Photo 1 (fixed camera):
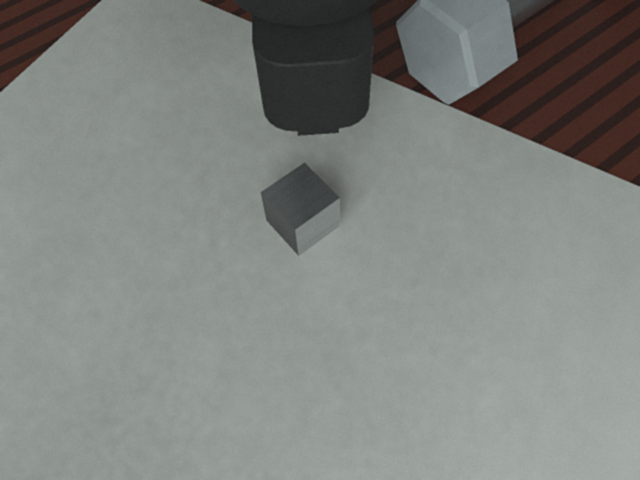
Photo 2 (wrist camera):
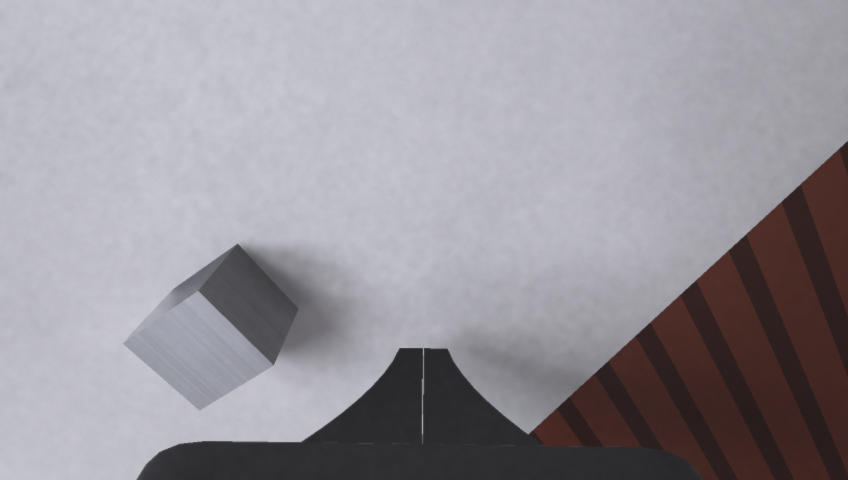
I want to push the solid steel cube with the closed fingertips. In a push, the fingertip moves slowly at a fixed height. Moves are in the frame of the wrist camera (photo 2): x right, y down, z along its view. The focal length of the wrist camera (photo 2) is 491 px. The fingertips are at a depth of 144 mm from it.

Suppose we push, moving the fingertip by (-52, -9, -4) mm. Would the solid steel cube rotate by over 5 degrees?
No.
